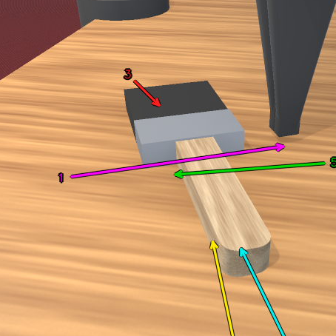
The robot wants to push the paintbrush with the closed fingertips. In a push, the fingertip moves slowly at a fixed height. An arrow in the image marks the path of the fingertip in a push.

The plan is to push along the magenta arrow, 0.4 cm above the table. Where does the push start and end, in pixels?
From (71, 176) to (283, 146)

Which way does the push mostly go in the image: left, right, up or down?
right

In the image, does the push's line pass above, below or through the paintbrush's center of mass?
Below it

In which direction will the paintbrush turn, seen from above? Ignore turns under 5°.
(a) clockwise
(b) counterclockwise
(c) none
b
